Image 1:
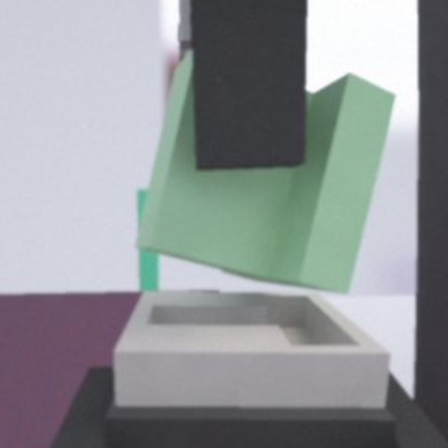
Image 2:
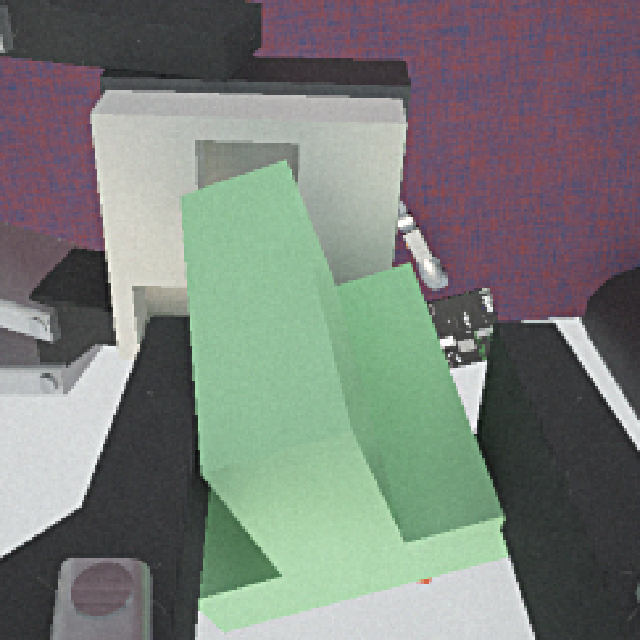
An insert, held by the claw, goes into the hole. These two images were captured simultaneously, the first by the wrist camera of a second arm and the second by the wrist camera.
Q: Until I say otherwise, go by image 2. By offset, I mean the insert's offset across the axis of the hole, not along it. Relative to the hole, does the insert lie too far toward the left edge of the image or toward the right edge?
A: It lies too far toward the right edge.

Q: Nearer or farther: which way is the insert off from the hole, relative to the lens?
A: Nearer

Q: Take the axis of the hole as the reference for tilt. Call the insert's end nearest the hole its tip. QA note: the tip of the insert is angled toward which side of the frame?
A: Left

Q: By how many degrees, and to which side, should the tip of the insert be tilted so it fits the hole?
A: 13° to the right

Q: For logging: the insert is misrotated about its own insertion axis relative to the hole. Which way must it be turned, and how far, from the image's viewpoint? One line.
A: clockwise 18 degrees

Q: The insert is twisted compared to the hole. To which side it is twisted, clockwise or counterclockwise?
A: Counterclockwise

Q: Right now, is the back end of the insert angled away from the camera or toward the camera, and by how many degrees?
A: Away from the camera, 11 degrees

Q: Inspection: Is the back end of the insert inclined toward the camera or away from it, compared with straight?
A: The back end is inclined 11° away from the camera.

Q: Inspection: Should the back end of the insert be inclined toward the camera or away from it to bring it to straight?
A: The back end should be inclined 11° toward the camera.
